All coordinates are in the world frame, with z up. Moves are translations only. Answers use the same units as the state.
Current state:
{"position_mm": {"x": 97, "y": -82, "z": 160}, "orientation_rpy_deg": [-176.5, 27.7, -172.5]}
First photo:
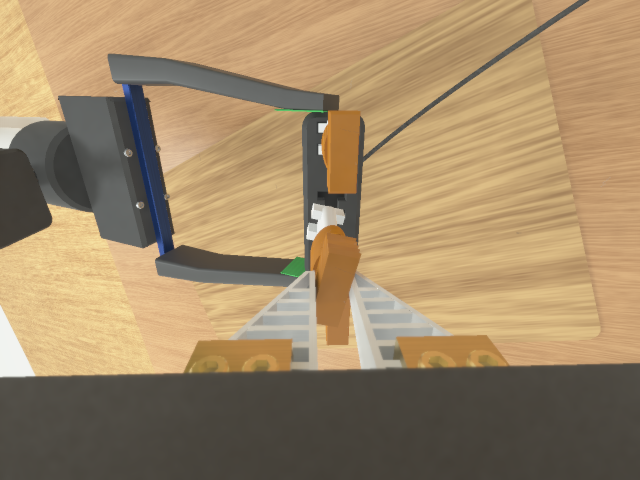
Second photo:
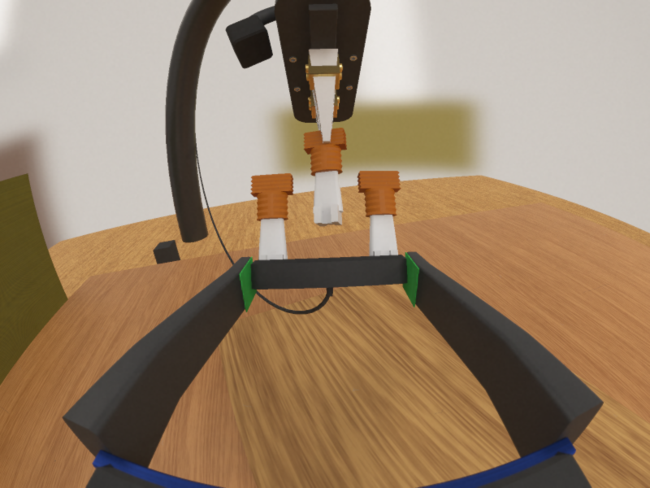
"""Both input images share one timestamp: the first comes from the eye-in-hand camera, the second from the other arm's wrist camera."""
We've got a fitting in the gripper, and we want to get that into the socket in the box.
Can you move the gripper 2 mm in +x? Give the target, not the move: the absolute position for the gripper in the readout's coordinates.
{"x": 99, "y": -82, "z": 160}
